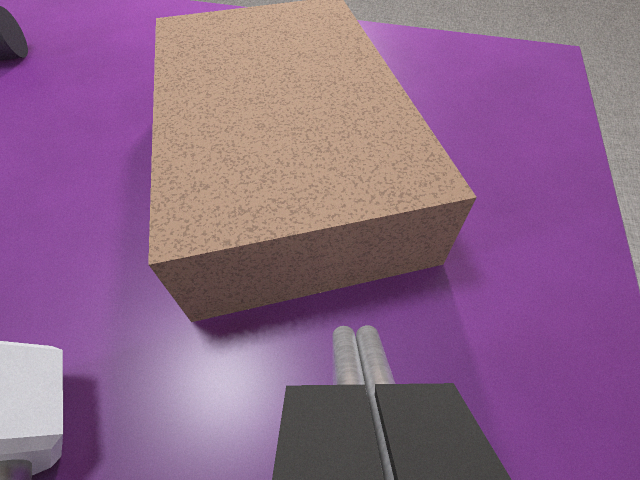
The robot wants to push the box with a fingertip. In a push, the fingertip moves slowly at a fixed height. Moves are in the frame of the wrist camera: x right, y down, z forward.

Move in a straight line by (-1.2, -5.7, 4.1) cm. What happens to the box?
It slides along with almost no turn.

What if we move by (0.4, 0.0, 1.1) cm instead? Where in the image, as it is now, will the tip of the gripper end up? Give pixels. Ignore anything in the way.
(363, 346)

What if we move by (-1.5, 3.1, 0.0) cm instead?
(308, 456)

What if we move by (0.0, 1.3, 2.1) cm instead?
(349, 372)

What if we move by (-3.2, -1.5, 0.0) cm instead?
(253, 308)

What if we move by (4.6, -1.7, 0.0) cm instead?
(500, 303)
